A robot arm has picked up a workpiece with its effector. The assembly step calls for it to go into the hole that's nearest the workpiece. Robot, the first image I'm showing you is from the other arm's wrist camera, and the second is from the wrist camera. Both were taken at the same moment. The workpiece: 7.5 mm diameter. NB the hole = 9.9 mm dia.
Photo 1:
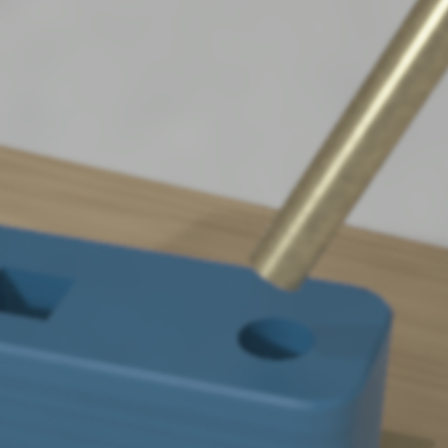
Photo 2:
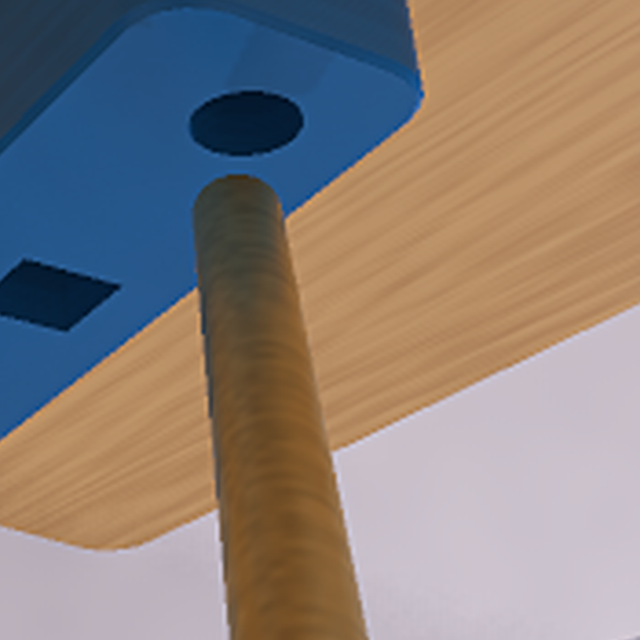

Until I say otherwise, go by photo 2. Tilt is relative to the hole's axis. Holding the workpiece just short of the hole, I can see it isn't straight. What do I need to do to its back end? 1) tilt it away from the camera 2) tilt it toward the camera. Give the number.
1

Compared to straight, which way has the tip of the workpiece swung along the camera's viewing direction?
Away from the camera

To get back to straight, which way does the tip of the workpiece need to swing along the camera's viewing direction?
Toward the camera

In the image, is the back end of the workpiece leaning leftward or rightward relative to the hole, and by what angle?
Rightward, 2°

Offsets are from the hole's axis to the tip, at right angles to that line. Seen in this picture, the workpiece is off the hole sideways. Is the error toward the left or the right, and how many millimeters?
Toward the left, 1.4 mm
